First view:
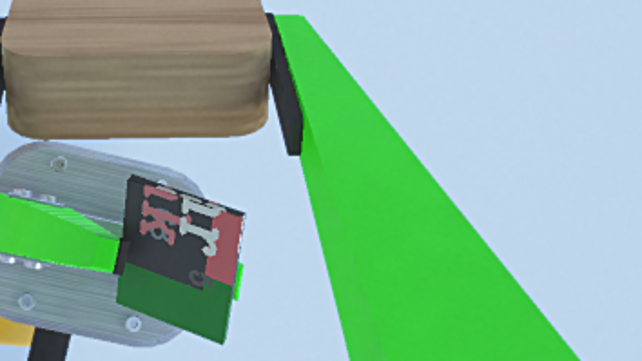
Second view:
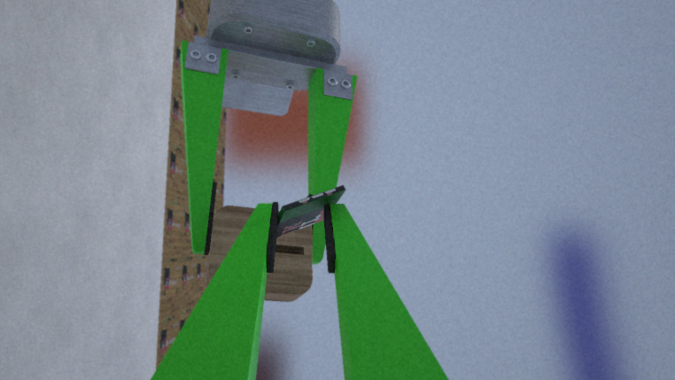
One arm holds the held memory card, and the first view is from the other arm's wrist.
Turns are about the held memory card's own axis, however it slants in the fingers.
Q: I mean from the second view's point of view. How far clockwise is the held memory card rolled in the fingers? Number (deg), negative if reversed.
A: -24
